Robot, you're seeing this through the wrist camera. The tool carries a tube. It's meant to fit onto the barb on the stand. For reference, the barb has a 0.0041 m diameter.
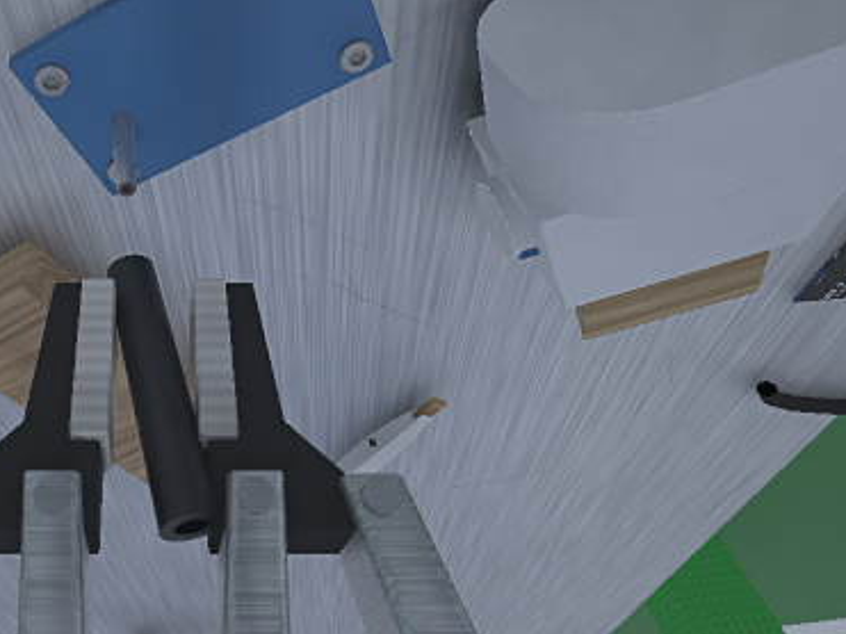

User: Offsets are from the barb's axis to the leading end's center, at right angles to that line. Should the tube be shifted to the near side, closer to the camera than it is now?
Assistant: Yes
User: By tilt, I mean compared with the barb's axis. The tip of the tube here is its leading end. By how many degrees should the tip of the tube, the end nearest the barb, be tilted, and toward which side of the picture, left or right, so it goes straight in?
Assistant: 7° to the right
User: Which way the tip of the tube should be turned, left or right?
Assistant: It should be turned to the right.
